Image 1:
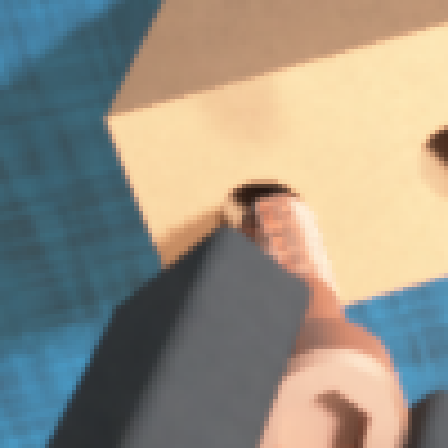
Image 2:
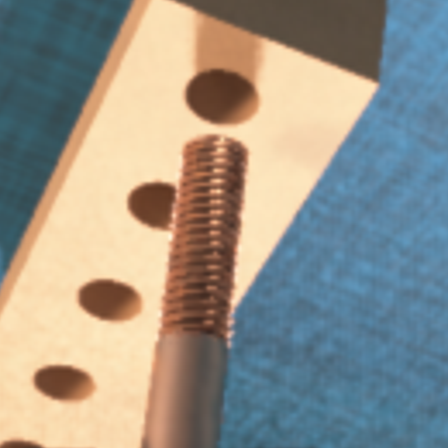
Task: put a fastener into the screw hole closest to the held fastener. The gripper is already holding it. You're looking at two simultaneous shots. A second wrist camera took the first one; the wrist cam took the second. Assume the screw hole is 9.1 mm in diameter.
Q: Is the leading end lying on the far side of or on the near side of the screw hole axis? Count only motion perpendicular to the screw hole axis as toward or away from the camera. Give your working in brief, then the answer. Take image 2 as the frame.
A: Image 2: leading end at (216, 150), screw hole at (222, 98)
Image 1: leading end at (276, 232), screw hole at (262, 219)
Let g be the gap along the axis, d the offset away from image 2's camera, and s the offset to the right in image 2
s ≈ 0.9 mm
In image 2 it looks 6.1 mm out along the axis: 0.68 g + 0.74 d = 6.1
In image 1 it looks 1.0 mm out along the axis: 0.53 g - 0.55 d - 0.64 s = 1.0
Solving: g = 5.9 mm, d = 2.8 mm
=> far side
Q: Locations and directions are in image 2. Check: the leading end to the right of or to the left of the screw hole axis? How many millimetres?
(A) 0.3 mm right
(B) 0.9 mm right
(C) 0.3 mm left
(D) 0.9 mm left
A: B
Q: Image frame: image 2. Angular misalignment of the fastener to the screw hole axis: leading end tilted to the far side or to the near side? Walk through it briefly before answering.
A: Leading end at (216, 150)
30 mm back along its center line: (185, 403)
If it were straight, that would be at (161, 360)
The difference has a component of 50.6 px to the far side
At about 6.0 px/mm, that's 50.6 / 6.0 = 8.4 mm
Its rear end leans asin(8.4 / 30) = 16° that way, so its leading end points to the near side
=> near side
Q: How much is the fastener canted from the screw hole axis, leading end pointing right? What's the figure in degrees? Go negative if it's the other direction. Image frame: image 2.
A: -7
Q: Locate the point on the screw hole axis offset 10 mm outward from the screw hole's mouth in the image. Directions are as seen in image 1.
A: (247, 275)
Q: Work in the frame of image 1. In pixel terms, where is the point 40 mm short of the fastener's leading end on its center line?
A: (313, 397)
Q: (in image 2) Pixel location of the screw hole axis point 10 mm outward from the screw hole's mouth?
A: (206, 155)
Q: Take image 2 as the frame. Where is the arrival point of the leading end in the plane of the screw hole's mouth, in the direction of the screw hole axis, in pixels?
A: (224, 116)
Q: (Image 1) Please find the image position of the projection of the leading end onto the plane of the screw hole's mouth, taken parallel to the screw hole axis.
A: (283, 201)
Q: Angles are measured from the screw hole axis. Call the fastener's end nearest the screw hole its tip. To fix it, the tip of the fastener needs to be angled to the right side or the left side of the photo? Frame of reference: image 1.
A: It needs to be angled to the right side.
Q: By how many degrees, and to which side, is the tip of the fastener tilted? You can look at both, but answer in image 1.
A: 8° to the left
